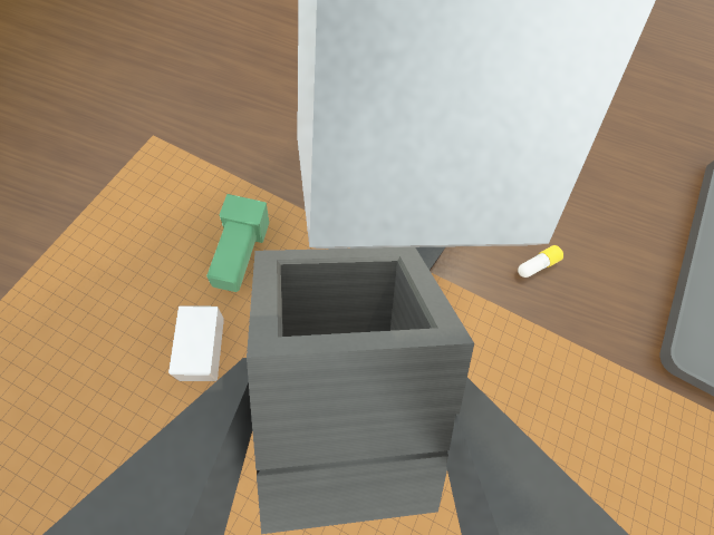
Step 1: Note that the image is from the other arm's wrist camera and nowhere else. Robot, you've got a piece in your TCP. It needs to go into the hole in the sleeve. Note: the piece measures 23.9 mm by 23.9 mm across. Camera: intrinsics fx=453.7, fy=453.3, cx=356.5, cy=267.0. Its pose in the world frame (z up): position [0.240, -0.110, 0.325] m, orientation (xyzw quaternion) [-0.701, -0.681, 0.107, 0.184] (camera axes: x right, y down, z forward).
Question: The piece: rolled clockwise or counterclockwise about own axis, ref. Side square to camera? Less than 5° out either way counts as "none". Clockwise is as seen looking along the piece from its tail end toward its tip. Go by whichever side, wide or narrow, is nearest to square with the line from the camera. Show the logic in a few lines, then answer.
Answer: Across its tip, its midline runs from (309, 189) to (493, 190)
Square to the camera, that would run from (312, 175) to (500, 205)
So it's rolled about 18° counterclockwise
Final answer: Counterclockwise
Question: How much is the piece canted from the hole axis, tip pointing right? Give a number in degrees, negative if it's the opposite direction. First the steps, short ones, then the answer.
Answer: Tip at (404, 190)
10 mm back along its center line: (420, 105)
If it were straight, that would be at (414, 100)
The difference has a component of 5.0 px right
At about 9.56 px/mm, that's 5.0 / 9.56 = 0.5 mm
Its tail end leans asin(0.5 / 10) = 3° that way, so its tip points left
Final answer: -3
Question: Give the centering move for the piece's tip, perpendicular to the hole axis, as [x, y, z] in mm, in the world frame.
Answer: [-16.9, -3.7, -13.1]
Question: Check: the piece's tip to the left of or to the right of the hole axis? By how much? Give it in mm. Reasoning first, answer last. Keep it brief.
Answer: Tip at (404, 190), hole at (348, 290)
Gap along the axis ≈ 26.6 mm
Pushed straight in, it lands at (386, 366)
Its miss has a component of 42.6 px right
Scale that way ≈ 6.06 px/mm
Offset = 42.6 / 6.06 = 7.0 mm
Final answer: Right, 7.0 mm
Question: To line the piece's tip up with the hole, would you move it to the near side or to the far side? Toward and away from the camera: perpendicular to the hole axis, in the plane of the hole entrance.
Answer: Far side
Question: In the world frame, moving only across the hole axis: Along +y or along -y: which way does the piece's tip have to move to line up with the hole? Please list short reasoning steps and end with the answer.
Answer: Move right ≈ -7.0 mm, along [0.13, 0.99, 0.10]
Move to the far side ≈ 20.6 mm, along [-0.78, 0.16, -0.60]
y: -7.0 × 0.99 + 20.6 × 0.16 = -3.6 mm
Final answer: -y
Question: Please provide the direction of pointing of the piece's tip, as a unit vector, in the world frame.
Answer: [0.45, -0.02, -0.89]
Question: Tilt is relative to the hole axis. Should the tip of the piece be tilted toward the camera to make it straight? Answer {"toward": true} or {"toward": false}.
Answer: {"toward": true}
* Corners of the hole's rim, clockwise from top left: (280, 261), (397, 257), (432, 325), (282, 334)
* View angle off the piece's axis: 62°
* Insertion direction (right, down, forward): [-0.05, 0.88, 0.47]
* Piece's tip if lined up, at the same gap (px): (355, 145)
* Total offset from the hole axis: 21.7 mm
